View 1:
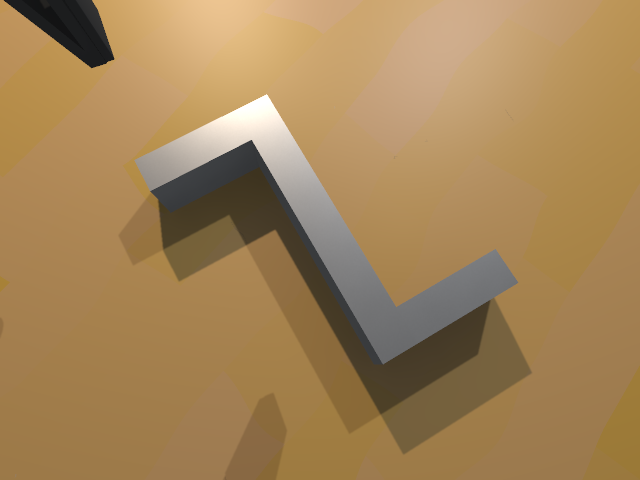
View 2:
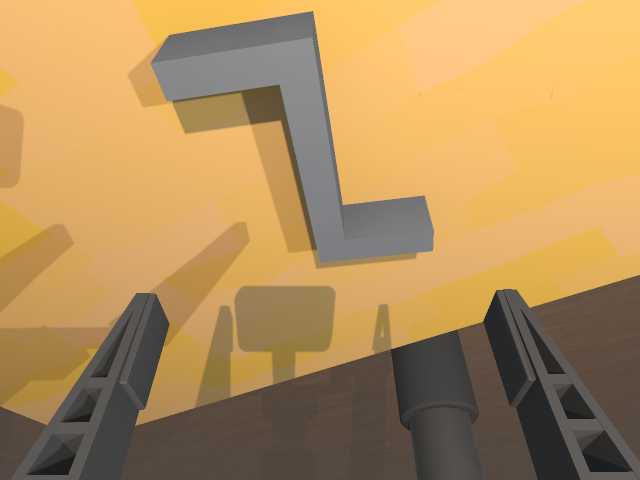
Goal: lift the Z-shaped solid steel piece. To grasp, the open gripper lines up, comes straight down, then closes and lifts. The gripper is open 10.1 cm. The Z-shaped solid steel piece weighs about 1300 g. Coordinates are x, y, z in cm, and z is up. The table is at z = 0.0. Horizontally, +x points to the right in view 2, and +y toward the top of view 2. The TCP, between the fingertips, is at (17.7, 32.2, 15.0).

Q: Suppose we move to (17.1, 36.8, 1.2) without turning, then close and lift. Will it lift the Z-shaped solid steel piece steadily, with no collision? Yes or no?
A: No

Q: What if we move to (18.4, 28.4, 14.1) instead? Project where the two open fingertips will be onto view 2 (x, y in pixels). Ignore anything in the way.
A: (213, 347) and (475, 345)

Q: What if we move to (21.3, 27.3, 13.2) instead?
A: (289, 343) and (532, 341)
